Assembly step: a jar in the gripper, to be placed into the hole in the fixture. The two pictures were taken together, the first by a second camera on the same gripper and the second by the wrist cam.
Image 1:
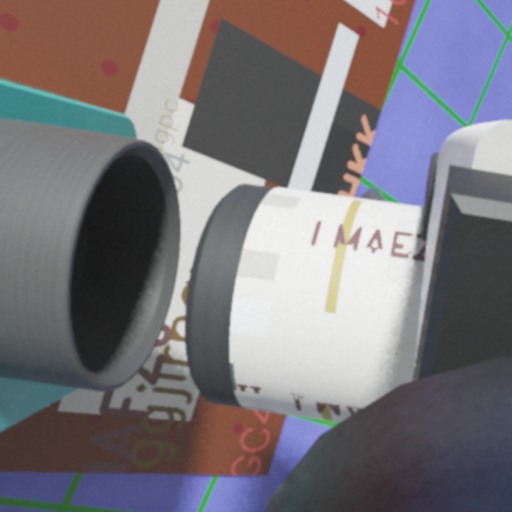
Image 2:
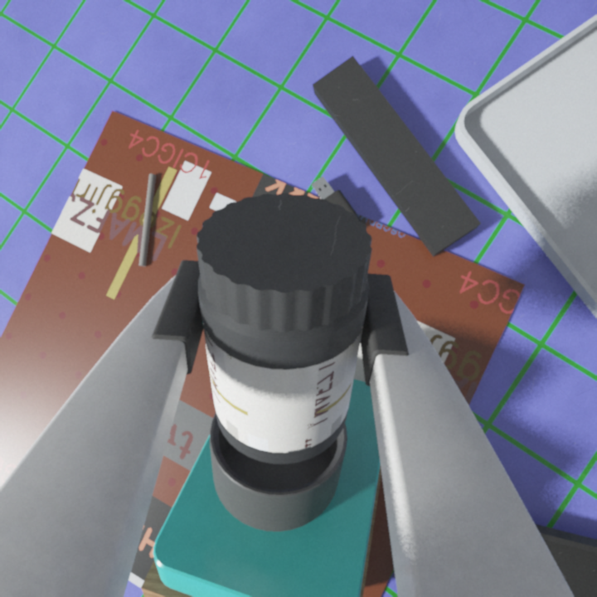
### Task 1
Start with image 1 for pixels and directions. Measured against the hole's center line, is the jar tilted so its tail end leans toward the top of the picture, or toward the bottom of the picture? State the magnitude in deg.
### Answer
up, 1°
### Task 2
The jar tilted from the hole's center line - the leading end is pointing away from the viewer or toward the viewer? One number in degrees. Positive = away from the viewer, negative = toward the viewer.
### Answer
3
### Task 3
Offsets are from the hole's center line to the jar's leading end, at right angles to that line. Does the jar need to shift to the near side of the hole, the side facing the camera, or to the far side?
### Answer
far
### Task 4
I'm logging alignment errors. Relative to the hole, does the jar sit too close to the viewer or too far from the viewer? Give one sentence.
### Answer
It sits too close to the viewer.
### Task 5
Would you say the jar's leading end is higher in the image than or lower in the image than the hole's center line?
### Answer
lower
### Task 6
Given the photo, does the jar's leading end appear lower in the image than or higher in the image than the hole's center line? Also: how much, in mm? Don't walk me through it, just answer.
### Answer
lower, 2.5 mm
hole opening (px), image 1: (134, 266)
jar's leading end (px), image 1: (225, 292)
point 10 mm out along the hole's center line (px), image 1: (181, 273)
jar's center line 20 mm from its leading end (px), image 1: (320, 305)
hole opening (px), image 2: (279, 429)
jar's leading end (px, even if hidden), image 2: (281, 406)
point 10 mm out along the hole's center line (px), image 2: (280, 413)
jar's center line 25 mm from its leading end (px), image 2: (282, 359)
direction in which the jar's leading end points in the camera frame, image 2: [-0.03, 0.75, 0.66]
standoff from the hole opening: 21.1 mm
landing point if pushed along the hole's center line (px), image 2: (279, 440)
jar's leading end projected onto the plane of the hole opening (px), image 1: (123, 277)
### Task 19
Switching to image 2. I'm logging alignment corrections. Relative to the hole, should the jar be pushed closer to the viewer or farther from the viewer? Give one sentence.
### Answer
It should be pushed farther from the viewer.
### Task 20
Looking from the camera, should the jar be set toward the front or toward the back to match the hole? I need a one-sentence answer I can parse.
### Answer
It should be set toward the back.
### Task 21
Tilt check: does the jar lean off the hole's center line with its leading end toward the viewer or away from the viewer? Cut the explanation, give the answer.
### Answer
away
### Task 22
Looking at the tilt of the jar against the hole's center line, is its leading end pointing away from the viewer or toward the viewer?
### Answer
away
